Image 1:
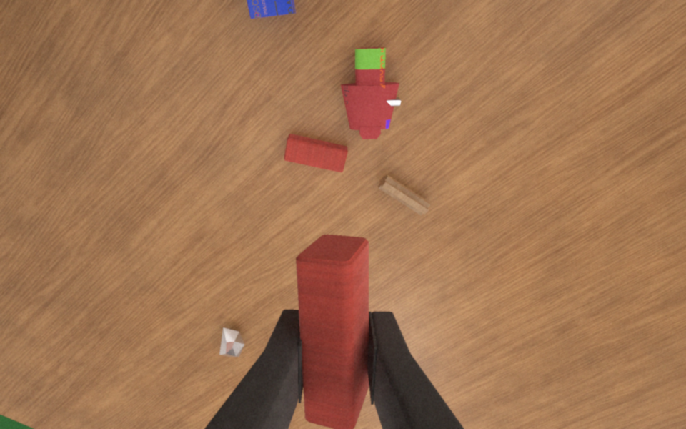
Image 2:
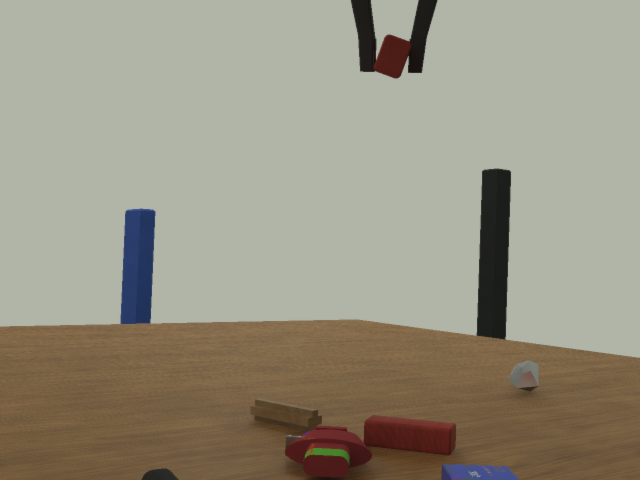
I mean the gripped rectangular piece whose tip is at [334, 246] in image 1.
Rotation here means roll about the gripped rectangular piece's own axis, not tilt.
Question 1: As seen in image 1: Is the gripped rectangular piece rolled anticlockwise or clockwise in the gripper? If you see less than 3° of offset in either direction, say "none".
clockwise
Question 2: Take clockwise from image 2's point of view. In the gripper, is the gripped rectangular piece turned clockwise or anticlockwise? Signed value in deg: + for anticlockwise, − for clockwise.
-18
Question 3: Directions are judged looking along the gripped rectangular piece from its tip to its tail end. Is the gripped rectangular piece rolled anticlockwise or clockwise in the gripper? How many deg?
18° clockwise
